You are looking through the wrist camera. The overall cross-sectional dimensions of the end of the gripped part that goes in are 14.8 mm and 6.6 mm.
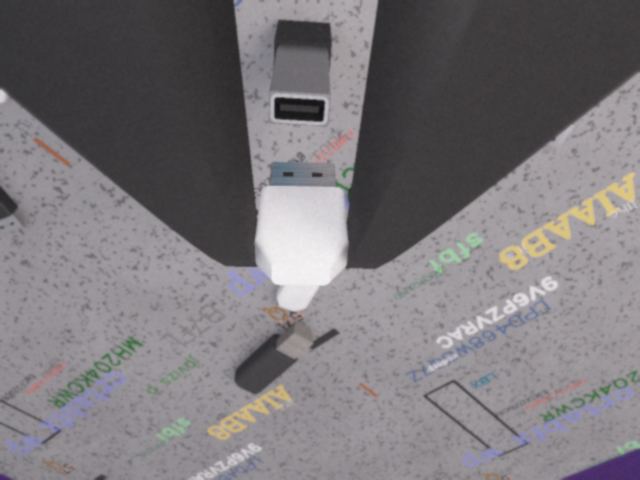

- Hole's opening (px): (299,109)
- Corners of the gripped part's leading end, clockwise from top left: (271,161), (334,162), (333,186), (271,184)
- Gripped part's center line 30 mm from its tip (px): (301,256)
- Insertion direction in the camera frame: [0.00, -0.59, 0.81]
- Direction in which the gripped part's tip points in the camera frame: [-0.01, -0.62, 0.78]
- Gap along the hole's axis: 45 mm
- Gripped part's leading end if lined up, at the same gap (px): (295,184)
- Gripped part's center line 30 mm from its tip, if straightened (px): (300,251)
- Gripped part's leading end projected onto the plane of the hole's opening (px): (305,100)
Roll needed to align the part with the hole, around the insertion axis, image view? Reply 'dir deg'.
cw 2
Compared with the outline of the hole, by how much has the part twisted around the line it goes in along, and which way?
Anticlockwise, 2°.
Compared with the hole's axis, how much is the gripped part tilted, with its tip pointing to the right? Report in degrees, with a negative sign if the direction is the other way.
-1
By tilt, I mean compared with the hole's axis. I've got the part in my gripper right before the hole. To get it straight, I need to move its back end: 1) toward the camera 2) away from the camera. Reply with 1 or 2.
1
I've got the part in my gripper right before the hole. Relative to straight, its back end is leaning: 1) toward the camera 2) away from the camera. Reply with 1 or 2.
2
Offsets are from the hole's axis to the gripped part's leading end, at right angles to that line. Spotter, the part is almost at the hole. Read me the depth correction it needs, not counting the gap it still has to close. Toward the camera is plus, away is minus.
-3 mm
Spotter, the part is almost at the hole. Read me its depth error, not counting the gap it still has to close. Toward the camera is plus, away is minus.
+3 mm
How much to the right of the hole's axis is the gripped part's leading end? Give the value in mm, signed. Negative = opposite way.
2
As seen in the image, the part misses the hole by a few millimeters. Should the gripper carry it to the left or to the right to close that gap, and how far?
To the left, 2 mm
